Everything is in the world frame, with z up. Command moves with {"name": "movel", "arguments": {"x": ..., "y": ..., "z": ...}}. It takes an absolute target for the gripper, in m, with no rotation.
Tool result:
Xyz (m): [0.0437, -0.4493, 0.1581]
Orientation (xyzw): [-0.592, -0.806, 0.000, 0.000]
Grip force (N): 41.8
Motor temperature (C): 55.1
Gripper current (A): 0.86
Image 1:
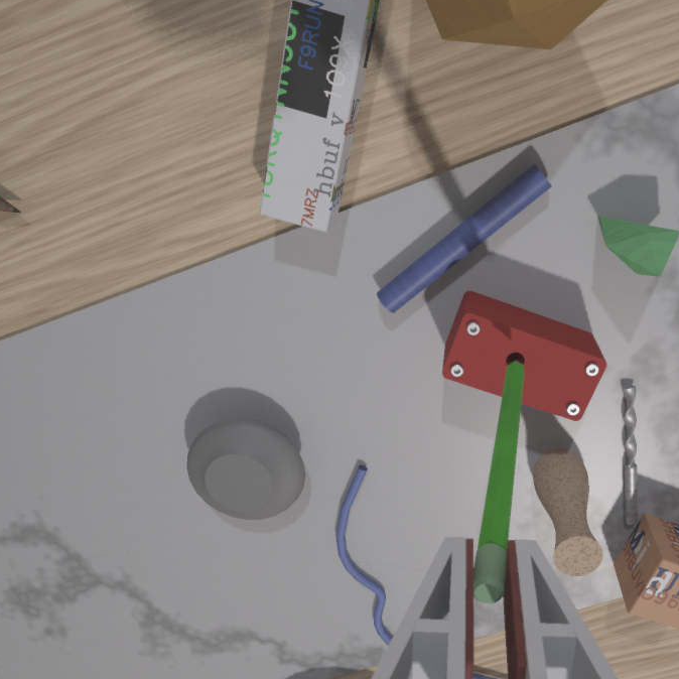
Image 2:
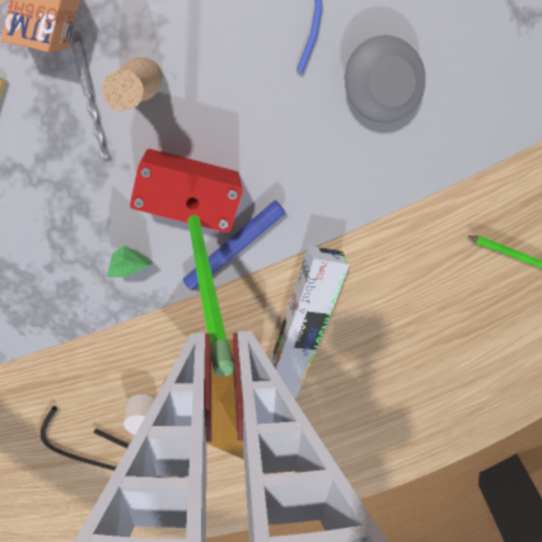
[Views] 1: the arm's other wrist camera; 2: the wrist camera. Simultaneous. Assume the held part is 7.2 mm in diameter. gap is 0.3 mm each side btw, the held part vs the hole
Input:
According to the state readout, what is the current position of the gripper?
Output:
[0.0437, -0.4493, 0.1581]
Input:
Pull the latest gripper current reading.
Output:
0.86 A
